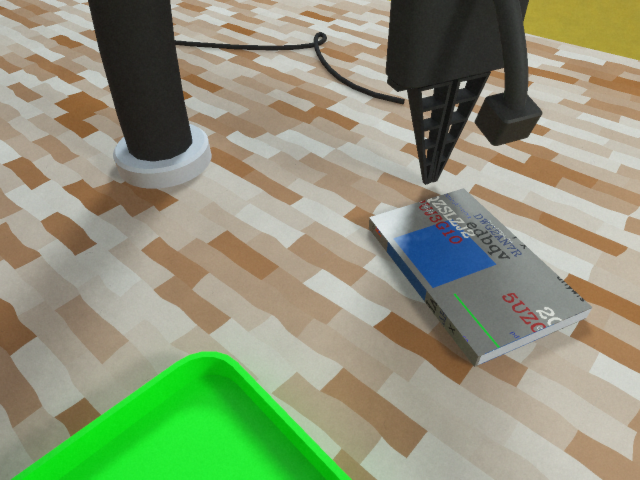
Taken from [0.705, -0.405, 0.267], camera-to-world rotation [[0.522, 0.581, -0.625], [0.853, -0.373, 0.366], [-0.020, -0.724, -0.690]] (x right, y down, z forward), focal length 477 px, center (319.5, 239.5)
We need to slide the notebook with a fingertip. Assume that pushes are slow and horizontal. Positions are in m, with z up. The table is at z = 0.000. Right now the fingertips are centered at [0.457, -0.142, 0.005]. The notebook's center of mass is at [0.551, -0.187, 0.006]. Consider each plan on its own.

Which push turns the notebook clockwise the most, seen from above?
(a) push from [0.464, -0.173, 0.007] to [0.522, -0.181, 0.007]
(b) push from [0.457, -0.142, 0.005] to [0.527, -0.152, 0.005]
(b)

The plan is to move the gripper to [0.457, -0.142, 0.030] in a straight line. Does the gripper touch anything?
No.

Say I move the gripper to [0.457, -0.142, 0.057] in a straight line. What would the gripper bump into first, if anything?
Nothing

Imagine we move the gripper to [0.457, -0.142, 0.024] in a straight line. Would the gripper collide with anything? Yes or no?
No

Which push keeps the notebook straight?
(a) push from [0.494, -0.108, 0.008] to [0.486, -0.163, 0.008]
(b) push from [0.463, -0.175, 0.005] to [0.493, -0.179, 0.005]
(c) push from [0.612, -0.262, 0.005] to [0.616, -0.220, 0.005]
(b)

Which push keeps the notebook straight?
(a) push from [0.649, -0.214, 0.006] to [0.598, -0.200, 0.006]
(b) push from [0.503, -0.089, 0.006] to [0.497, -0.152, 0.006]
(a)
